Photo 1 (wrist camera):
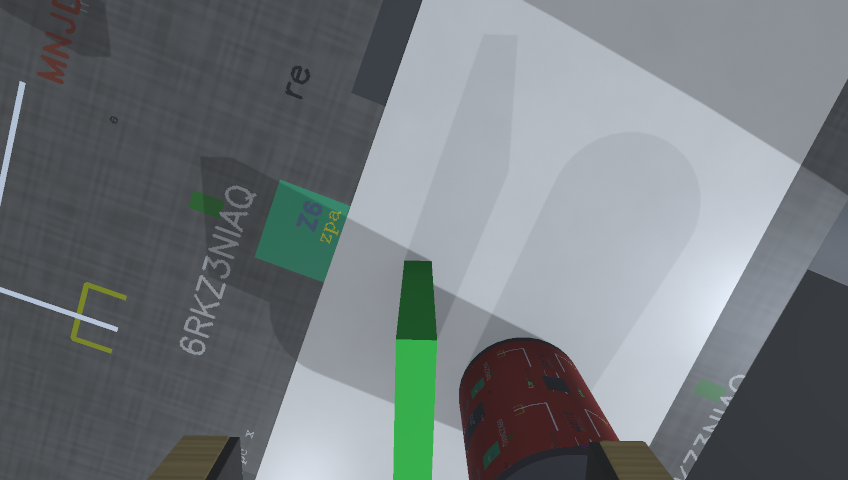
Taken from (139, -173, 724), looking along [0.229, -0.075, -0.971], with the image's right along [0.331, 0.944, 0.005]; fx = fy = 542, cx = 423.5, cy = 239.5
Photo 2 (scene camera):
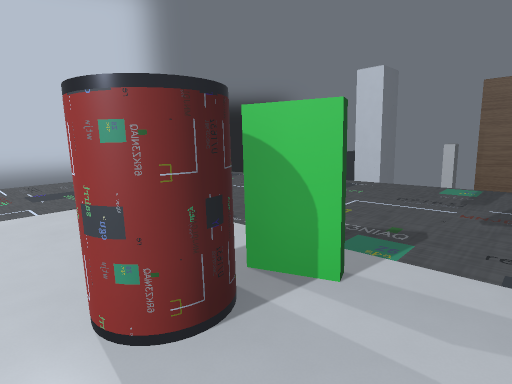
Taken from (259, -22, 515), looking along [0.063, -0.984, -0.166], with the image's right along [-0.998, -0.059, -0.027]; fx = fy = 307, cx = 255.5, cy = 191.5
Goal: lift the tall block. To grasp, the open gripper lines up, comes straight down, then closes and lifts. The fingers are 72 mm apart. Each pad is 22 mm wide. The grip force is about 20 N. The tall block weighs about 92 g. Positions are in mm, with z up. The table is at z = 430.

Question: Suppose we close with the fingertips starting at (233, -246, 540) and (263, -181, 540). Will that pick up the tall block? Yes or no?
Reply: No
